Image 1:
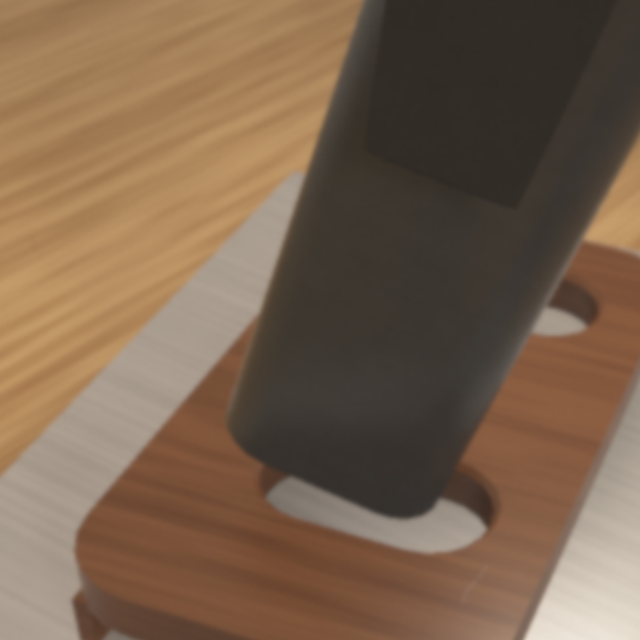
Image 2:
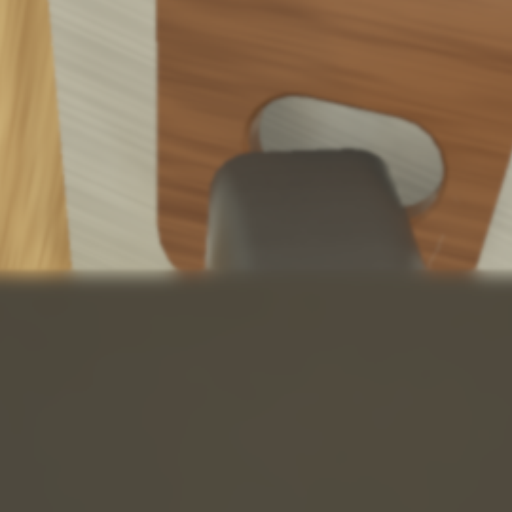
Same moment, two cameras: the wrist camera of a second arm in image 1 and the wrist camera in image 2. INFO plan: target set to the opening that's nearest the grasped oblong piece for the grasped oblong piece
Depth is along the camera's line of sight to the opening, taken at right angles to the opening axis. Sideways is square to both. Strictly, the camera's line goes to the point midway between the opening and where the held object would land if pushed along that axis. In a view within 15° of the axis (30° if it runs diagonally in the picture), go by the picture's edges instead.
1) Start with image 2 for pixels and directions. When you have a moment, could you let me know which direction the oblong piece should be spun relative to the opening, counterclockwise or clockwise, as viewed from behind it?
Clockwise

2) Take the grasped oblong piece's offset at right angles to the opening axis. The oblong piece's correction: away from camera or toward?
Toward the camera.

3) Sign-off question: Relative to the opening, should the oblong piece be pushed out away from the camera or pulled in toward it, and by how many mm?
In toward the camera, 5.2 mm

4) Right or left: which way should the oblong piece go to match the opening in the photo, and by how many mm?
Right, 3.5 mm

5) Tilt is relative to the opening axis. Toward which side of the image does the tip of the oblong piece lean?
Left

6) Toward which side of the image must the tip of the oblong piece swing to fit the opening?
Right

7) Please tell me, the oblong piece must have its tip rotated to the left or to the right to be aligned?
To the right.
